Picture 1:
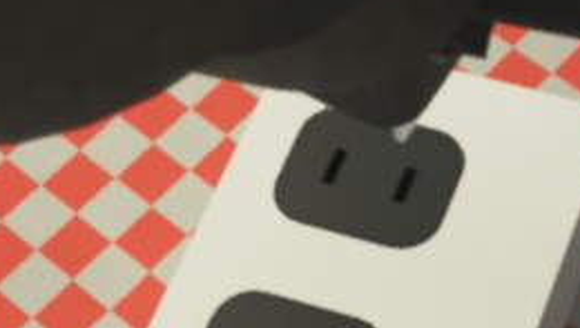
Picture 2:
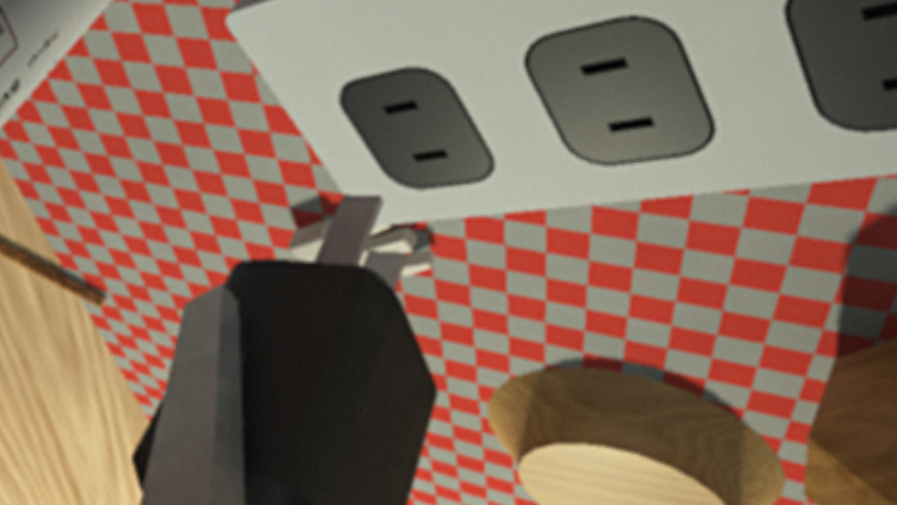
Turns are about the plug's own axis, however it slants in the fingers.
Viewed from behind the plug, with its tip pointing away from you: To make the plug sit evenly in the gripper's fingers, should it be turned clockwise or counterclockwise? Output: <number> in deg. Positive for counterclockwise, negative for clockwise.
+13
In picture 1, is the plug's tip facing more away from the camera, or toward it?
Away
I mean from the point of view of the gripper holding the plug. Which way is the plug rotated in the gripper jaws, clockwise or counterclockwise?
Clockwise
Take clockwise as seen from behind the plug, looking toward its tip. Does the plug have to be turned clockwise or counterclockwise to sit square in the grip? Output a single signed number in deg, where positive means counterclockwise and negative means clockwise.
+13
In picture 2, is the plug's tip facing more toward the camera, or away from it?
Away
